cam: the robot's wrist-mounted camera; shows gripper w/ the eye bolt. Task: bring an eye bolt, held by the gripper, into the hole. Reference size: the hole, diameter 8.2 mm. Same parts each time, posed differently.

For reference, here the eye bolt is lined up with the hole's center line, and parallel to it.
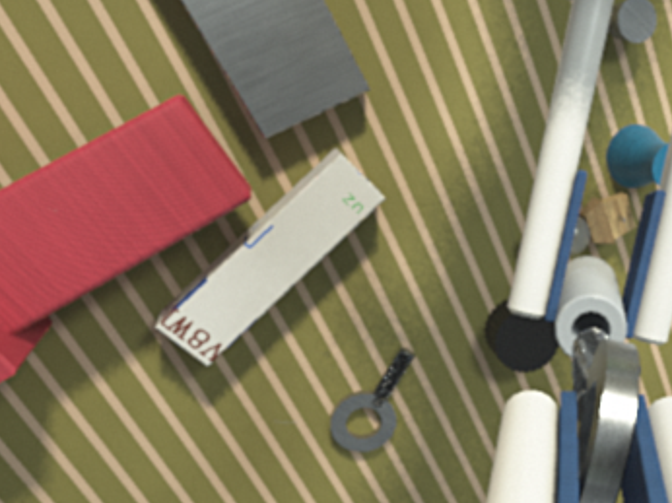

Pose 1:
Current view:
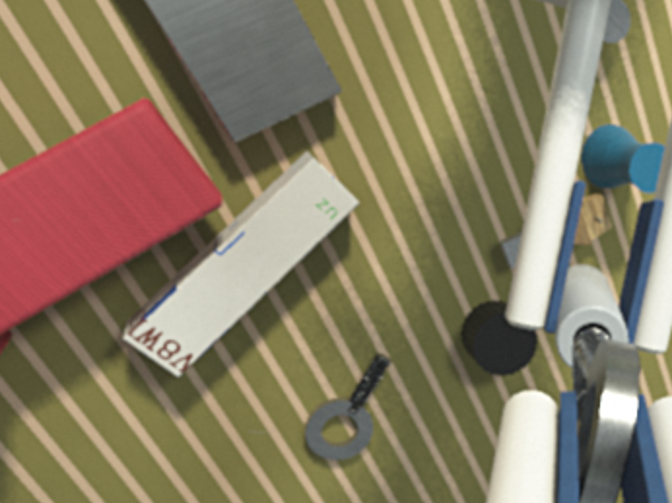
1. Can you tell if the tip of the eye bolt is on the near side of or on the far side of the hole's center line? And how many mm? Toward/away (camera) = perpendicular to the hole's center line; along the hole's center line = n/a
near side, 2.1 mm
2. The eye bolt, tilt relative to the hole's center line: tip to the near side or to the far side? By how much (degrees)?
far side, 1°
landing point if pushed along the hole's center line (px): [588, 332]

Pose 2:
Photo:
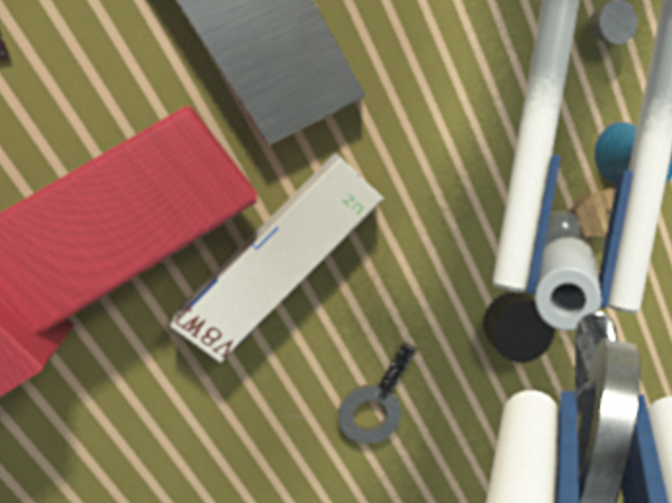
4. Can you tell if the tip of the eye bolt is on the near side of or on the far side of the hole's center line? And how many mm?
near side, 1.8 mm
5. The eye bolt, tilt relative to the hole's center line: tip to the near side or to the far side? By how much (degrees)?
near side, 6°
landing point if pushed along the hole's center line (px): [591, 291]

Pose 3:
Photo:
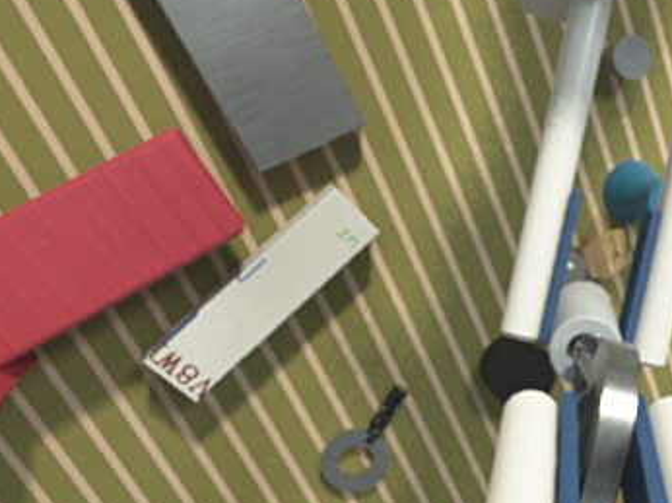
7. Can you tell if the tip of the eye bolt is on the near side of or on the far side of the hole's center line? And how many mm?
near side, 1.1 mm
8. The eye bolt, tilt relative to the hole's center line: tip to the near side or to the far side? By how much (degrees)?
near side, 2°
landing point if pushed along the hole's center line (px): [592, 346]

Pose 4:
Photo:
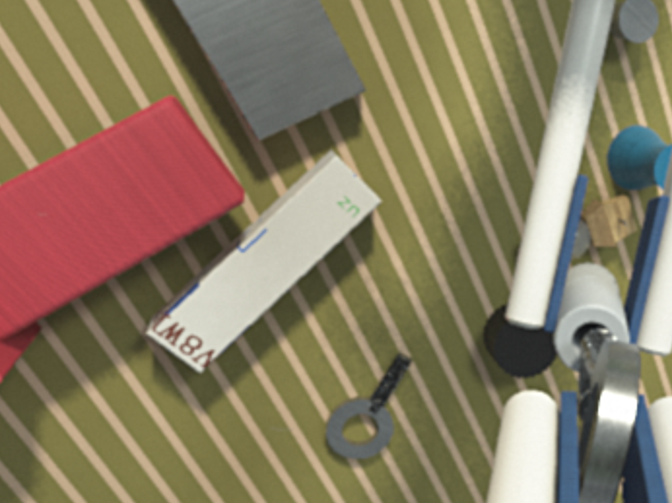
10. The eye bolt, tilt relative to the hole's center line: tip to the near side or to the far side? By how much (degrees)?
0°
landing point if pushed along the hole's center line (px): [599, 341]

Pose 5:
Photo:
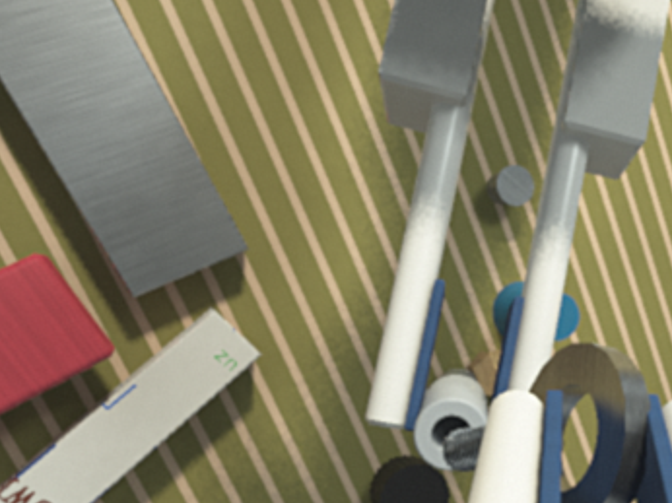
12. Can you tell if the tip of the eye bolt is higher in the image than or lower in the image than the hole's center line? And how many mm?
lower, 0.5 mm
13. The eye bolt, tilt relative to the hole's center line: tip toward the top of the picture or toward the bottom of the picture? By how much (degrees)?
down, 13°
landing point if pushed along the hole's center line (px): [461, 437]

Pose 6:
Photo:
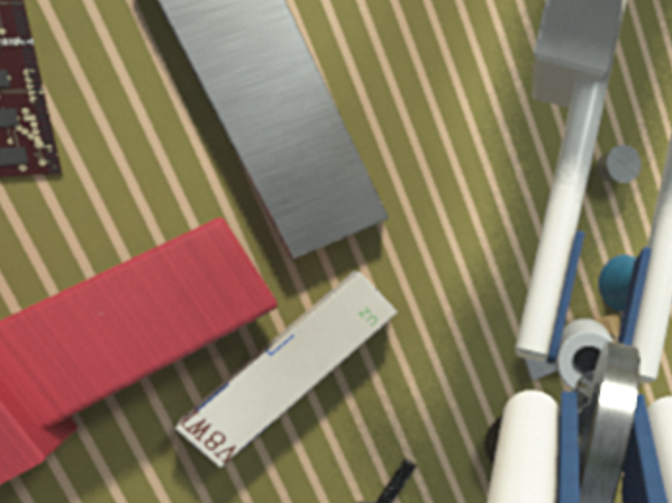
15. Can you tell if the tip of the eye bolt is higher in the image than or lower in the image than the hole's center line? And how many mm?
lower, 1.3 mm
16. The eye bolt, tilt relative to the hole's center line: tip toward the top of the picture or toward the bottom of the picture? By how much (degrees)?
up, 1°
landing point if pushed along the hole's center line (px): [588, 368]

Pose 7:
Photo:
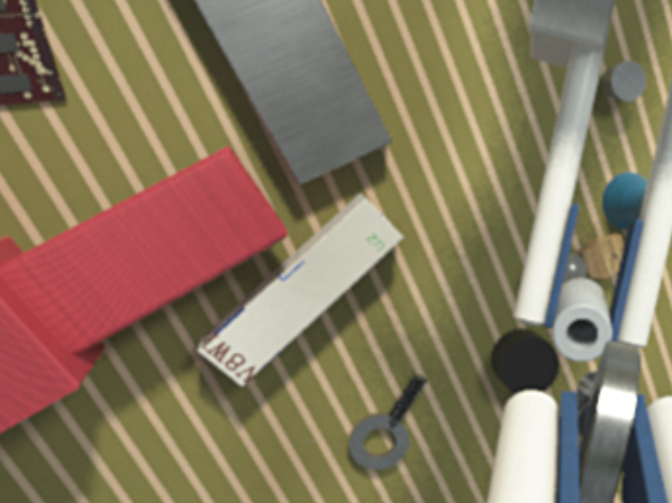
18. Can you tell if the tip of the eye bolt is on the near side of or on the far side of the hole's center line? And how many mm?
near side, 0.3 mm
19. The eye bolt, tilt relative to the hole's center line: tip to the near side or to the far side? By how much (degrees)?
far side, 9°
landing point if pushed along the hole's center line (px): [591, 332]
